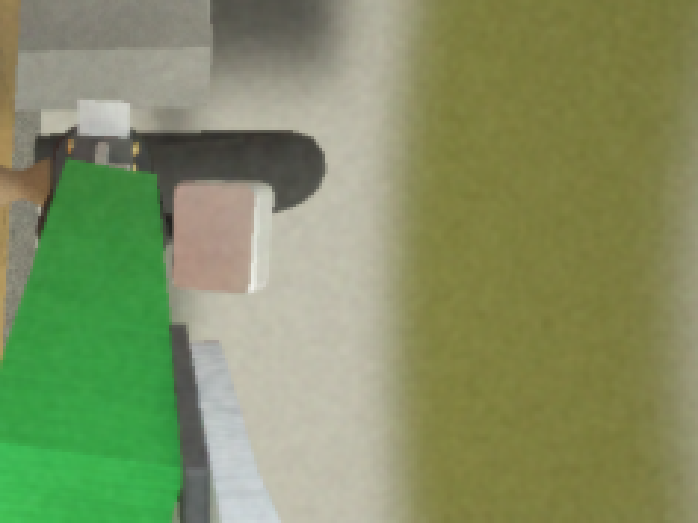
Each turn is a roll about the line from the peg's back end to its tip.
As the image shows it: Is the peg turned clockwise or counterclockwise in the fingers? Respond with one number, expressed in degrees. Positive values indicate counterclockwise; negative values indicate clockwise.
-13
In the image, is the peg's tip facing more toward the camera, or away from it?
Away
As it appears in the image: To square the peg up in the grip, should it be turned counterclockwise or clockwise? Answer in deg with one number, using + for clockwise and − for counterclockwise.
-13
